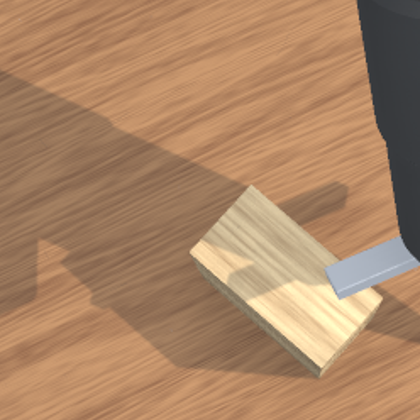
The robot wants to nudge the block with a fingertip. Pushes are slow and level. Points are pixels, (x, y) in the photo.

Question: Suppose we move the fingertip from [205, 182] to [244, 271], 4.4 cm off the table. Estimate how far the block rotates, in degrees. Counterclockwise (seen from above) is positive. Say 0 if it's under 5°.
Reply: 13
